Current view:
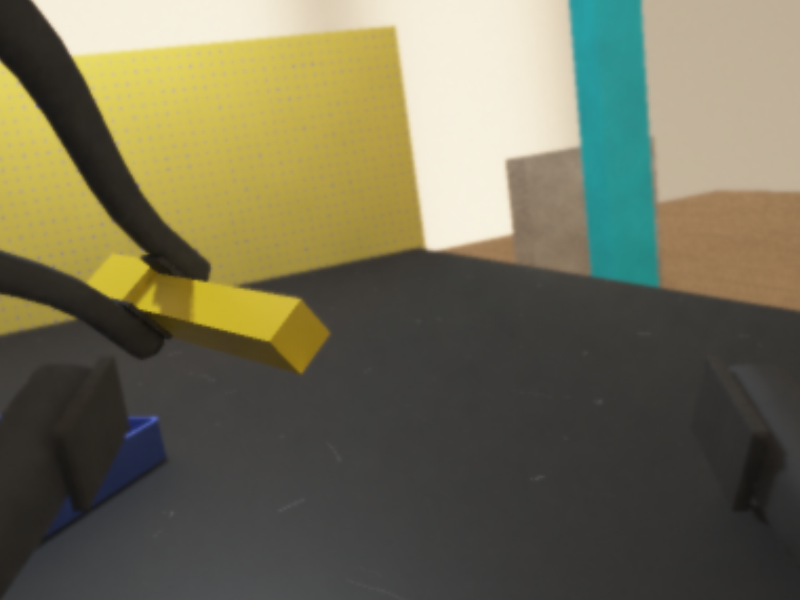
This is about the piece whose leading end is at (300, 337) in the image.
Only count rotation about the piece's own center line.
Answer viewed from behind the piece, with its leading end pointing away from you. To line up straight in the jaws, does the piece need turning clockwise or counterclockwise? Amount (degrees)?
clockwise, 4.9 degrees
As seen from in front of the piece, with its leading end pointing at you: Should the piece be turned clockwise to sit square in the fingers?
no
